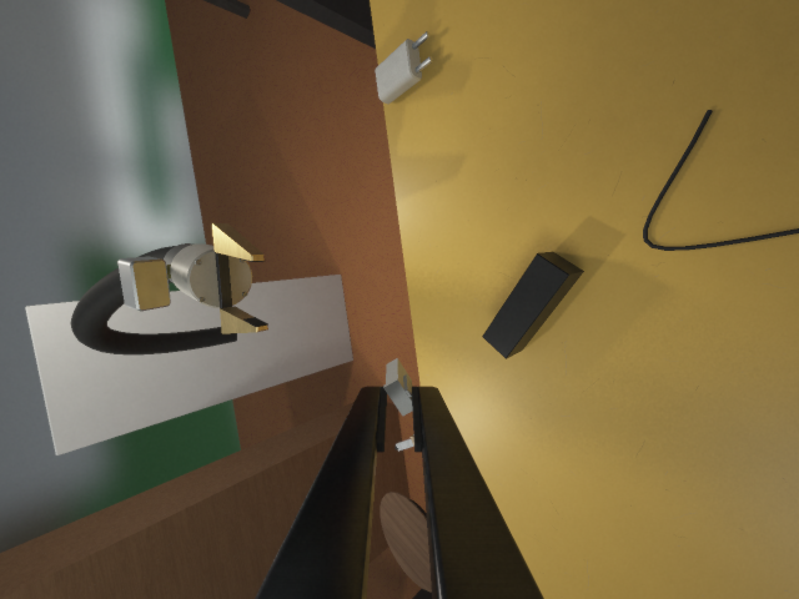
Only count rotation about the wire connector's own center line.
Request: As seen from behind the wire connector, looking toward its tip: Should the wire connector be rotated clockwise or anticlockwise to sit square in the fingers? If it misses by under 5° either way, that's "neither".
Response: clockwise
